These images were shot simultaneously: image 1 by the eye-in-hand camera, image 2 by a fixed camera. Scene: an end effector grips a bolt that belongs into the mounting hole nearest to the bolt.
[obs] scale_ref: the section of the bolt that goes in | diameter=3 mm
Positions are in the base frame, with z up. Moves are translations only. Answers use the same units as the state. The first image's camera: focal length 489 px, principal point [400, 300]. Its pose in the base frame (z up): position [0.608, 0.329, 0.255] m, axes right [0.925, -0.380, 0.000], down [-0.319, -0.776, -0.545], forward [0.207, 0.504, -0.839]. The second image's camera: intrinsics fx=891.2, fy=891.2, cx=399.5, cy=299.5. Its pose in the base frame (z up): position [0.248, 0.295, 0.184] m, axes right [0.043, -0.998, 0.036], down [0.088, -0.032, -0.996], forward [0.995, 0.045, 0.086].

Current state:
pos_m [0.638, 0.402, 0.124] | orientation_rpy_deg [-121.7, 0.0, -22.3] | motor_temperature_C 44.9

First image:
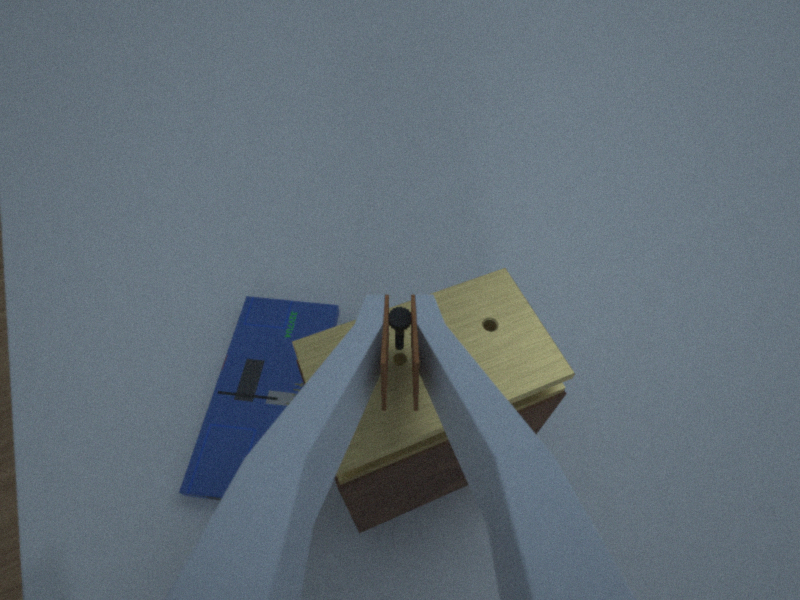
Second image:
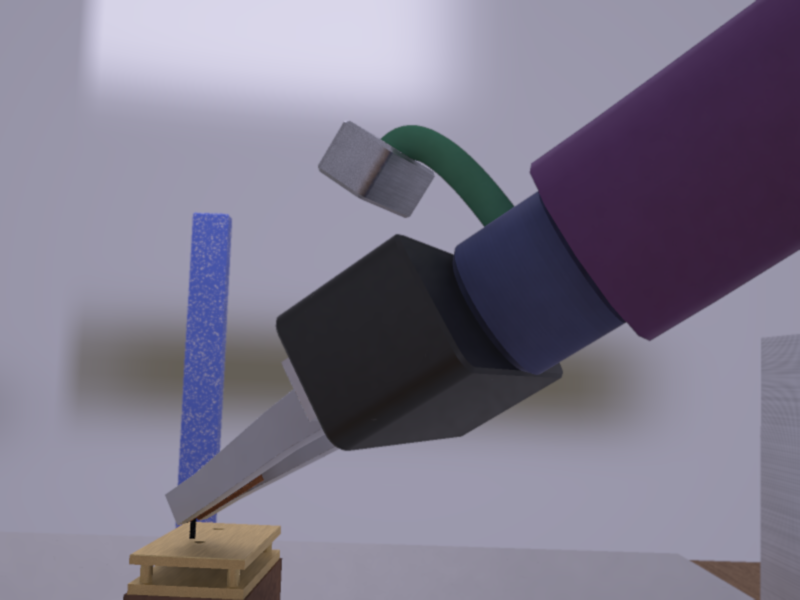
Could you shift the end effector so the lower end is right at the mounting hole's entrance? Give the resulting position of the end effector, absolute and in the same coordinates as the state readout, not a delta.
[0.637, 0.398, 0.123]

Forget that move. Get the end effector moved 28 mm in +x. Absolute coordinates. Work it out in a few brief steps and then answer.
Now at [0.638, 0.402, 0.124]
Move by [0.028, 0.000, 0.000]
x: 0.638 + 0.028 = 0.666
y: 0.402 + 0.000 = 0.402
z: 0.124 + 0.000 = 0.124
Final answer: [0.666, 0.402, 0.124]
